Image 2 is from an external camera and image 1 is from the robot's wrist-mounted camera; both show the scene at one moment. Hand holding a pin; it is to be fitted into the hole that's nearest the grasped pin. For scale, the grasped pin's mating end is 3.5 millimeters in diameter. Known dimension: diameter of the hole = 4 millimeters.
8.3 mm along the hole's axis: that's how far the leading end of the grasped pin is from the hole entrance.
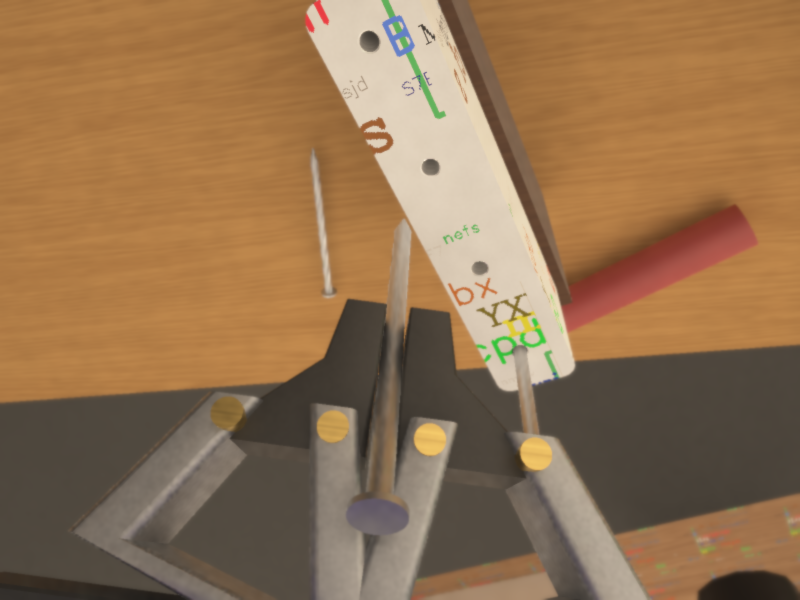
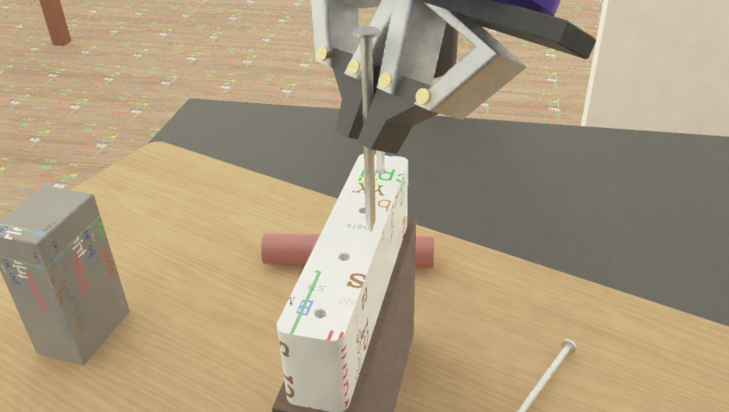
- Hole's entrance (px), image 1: (430, 167)
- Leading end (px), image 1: (404, 219)
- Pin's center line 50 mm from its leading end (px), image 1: (389, 384)
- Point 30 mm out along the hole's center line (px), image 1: (426, 236)
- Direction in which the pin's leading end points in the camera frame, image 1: [0.05, -0.61, 0.79]
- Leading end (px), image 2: (370, 232)
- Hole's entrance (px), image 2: (344, 256)
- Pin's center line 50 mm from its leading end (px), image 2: (367, 101)
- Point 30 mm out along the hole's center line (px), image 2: (340, 186)
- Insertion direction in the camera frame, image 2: [0.02, 0.82, 0.57]
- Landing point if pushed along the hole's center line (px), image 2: (371, 250)
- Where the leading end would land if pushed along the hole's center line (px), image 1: (406, 202)
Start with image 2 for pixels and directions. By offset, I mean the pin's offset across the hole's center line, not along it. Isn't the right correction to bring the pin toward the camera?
Yes
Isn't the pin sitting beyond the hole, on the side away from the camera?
Yes
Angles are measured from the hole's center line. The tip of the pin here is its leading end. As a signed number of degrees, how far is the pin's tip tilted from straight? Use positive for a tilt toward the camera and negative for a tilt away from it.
+1.7°
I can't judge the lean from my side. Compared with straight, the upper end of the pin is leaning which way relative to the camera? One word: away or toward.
away
